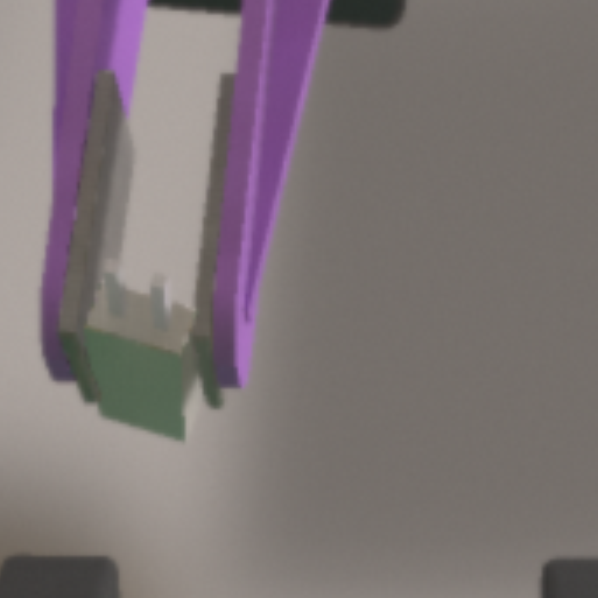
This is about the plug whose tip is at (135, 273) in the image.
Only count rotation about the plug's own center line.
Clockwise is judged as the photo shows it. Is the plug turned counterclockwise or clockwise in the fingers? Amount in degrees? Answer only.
clockwise, 13°
